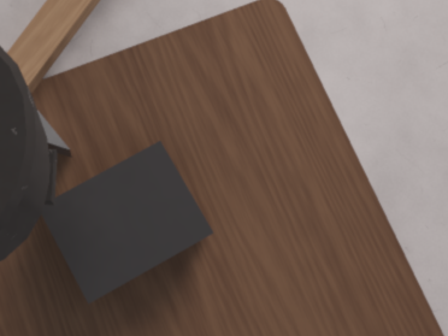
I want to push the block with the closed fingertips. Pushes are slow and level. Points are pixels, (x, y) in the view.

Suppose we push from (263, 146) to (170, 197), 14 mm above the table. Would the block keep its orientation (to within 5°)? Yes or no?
Yes
